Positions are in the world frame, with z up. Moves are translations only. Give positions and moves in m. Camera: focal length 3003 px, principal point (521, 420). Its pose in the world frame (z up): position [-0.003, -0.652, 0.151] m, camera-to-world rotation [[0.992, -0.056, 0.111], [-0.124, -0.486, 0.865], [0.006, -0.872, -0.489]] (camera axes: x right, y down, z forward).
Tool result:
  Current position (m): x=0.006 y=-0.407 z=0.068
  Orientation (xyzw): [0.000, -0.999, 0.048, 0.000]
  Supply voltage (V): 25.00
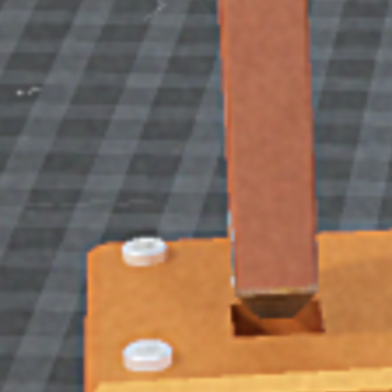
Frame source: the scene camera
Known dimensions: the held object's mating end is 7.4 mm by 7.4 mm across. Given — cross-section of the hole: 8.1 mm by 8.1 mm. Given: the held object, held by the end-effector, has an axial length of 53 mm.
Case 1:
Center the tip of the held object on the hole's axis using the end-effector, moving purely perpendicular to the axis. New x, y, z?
x=0.006 y=-0.407 z=0.068
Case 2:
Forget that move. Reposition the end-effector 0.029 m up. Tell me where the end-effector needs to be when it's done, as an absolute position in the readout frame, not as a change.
x=0.006 y=-0.407 z=0.097
